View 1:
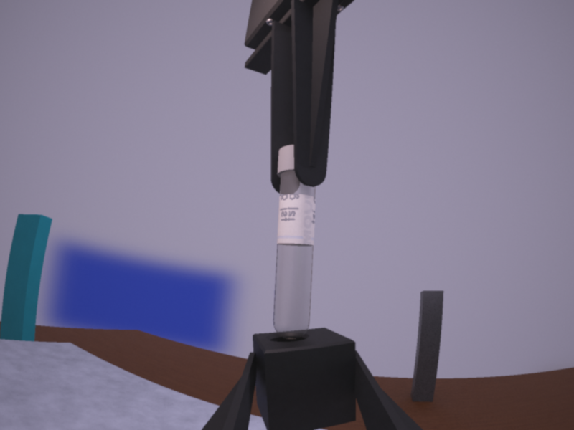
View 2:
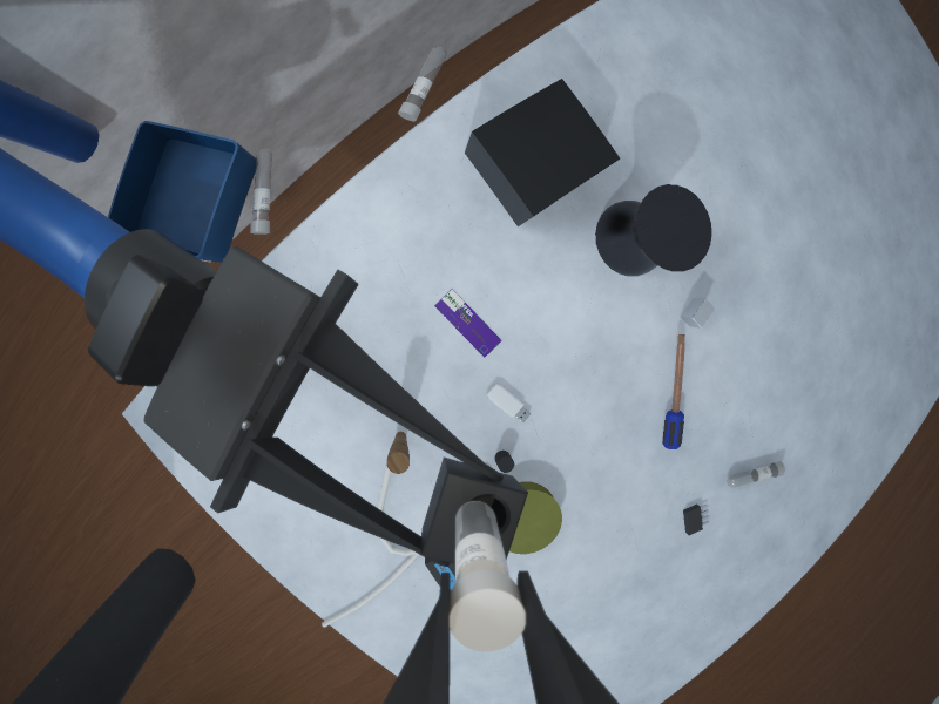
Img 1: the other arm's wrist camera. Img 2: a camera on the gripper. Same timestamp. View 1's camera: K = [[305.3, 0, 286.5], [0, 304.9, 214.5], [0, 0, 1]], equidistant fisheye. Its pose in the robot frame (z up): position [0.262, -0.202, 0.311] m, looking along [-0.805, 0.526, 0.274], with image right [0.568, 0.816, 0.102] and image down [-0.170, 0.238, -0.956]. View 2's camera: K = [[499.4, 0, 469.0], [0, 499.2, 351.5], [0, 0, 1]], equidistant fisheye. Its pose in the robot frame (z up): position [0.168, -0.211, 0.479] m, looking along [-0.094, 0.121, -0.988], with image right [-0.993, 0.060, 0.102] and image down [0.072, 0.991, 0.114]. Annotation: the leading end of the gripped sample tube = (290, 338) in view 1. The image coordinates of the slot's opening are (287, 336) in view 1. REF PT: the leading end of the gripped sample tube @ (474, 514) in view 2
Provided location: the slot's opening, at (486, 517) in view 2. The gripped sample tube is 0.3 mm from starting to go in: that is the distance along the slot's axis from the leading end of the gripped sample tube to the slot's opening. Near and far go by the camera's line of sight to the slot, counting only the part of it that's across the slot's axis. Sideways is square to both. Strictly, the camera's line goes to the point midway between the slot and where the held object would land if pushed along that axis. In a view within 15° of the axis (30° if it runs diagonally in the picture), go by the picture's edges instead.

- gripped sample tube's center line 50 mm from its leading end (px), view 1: (296, 225)
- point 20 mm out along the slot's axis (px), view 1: (285, 293)
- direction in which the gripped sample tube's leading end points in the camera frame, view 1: [-0.05, 0.99, -0.16]
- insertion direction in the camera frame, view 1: [0.04, 0.98, -0.18]
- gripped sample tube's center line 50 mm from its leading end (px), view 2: (480, 565)
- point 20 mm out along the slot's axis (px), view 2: (493, 531)
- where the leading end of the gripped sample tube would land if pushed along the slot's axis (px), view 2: (474, 514)
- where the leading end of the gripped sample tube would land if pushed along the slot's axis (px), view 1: (290, 339)

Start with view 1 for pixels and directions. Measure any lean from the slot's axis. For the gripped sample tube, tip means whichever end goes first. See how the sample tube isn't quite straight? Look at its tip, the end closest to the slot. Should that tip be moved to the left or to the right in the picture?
Right

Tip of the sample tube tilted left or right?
Left

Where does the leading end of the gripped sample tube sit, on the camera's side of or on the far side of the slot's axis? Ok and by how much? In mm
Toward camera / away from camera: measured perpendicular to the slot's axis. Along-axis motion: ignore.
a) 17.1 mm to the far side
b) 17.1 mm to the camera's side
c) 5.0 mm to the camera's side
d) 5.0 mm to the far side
c

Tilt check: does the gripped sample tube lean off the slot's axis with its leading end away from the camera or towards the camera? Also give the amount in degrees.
away, 1°

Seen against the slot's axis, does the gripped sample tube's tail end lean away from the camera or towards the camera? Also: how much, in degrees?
towards, 1°
